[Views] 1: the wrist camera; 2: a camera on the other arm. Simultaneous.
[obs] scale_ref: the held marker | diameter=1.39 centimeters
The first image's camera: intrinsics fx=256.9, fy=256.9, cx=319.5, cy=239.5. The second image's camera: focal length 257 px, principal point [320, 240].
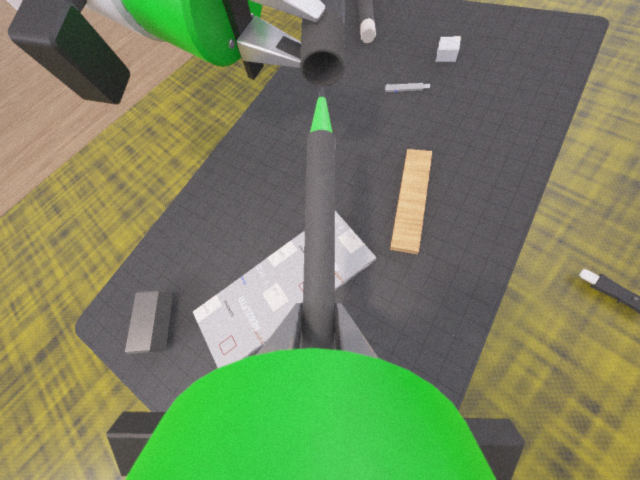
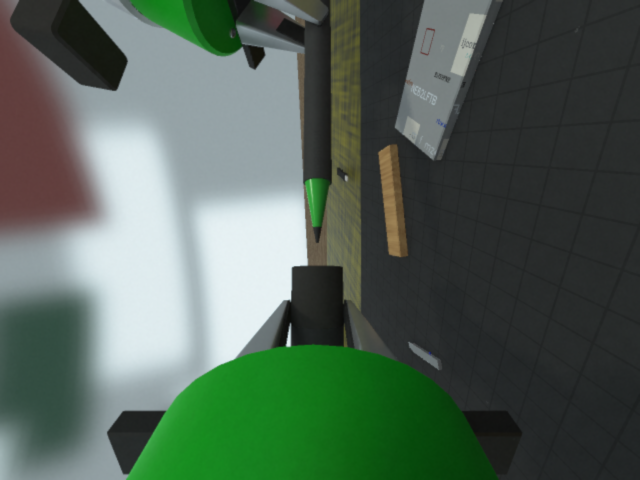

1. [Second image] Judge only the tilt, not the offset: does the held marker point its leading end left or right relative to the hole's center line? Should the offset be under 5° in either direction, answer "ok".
ok
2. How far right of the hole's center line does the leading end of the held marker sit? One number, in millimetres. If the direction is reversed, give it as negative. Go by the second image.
0.0
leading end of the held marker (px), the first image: [322, 87]
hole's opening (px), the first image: [322, 69]
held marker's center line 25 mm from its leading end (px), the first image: [321, 130]
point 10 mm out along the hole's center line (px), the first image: [322, 86]
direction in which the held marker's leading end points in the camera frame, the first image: [0.01, -0.98, 0.20]
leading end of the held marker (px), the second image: [317, 242]
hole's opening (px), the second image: [317, 266]
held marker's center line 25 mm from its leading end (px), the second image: [317, 191]
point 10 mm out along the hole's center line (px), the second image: [317, 245]
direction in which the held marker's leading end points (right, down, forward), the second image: [0.00, 0.99, -0.15]
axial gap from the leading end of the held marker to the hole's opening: 11.1 mm
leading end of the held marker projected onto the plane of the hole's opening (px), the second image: [317, 266]
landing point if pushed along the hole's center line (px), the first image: [322, 69]
